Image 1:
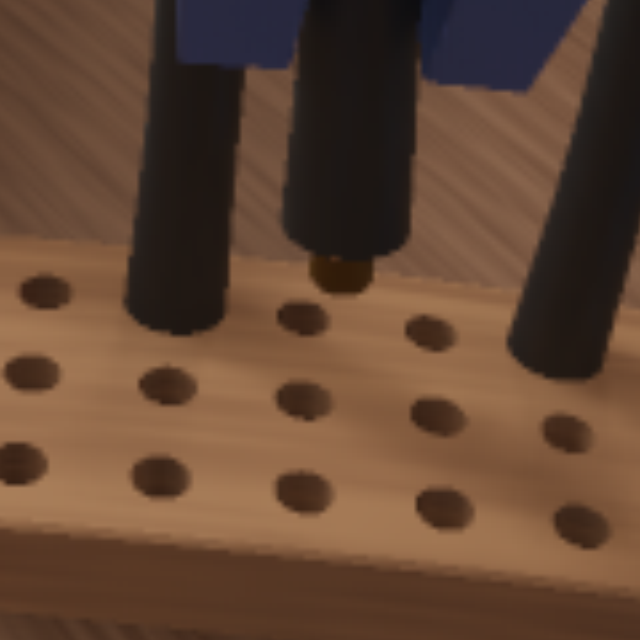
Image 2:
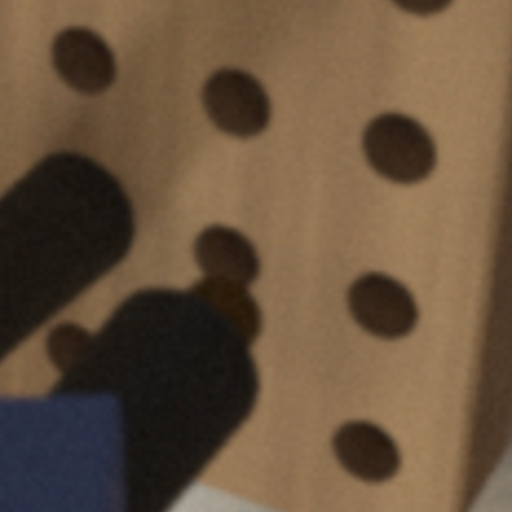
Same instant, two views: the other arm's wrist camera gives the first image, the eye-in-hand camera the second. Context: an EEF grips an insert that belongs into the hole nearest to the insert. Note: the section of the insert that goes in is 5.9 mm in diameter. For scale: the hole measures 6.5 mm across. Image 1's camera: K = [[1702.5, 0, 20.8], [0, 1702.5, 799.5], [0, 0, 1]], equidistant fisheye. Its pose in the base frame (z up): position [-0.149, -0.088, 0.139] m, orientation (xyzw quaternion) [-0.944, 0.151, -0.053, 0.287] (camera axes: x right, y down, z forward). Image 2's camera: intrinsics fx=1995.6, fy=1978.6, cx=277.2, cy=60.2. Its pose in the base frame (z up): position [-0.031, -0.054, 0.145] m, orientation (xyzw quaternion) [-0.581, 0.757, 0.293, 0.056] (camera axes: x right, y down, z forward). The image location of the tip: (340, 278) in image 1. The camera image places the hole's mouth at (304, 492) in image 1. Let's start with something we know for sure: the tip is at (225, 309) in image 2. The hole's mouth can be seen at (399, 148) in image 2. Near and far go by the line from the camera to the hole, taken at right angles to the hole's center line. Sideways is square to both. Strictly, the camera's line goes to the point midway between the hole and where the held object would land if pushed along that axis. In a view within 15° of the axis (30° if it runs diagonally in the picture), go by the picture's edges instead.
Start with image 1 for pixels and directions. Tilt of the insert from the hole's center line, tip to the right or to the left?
Right

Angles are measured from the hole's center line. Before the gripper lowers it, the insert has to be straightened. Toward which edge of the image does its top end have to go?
Right

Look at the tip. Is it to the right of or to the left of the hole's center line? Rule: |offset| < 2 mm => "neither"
neither

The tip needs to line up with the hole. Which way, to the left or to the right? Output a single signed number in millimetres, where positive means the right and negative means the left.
0.4

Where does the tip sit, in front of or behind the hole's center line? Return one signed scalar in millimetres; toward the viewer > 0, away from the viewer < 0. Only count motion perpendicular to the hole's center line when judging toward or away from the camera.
-1.7

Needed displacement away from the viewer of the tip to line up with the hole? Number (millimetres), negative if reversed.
-1.7

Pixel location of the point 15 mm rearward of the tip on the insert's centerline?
(351, 146)

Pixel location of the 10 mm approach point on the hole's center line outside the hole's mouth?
(318, 422)

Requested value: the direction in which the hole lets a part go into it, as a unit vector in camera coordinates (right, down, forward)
[-0.01, 0.56, 0.83]

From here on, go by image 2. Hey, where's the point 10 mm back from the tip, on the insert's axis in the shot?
(156, 393)

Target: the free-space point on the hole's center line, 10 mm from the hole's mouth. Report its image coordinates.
(349, 203)

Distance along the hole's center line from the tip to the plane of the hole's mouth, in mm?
27.2 mm

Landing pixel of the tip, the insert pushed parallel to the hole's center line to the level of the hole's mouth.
(379, 145)

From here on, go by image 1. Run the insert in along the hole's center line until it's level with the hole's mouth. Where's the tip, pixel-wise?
(302, 480)
